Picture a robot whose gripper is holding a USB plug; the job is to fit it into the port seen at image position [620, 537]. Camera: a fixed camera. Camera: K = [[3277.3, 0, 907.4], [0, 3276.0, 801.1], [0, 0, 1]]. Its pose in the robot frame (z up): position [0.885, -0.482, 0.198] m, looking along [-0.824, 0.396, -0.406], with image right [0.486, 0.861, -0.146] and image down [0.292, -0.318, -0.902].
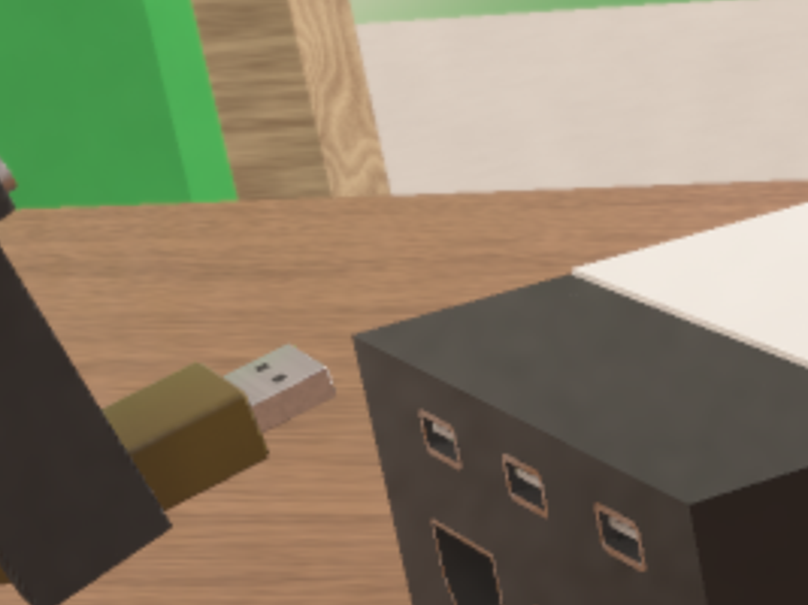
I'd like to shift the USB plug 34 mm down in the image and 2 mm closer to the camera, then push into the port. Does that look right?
Not yet. Swing the USB plug's rear end 10° up in the image, pivoting on its leading end. Roll it 7° counterclockwise, as seen from its rear end. Then make that move, and guide it straight in.
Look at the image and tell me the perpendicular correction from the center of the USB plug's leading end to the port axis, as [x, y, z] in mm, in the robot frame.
[11.7, 0.0, -31.6]
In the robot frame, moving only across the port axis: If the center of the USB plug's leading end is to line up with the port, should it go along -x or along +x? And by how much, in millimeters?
+x, 12 mm
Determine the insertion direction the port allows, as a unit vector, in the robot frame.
[0.00, 1.00, 0.00]
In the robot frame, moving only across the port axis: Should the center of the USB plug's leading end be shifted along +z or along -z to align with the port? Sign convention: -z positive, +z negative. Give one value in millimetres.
32
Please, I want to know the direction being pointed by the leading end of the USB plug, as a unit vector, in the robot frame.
[-0.06, 0.98, 0.17]
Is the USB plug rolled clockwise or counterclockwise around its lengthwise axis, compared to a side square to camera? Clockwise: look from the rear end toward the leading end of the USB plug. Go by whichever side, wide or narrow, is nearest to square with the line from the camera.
clockwise
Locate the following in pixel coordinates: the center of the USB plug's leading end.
(313, 368)
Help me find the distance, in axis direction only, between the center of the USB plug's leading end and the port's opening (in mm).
34 mm
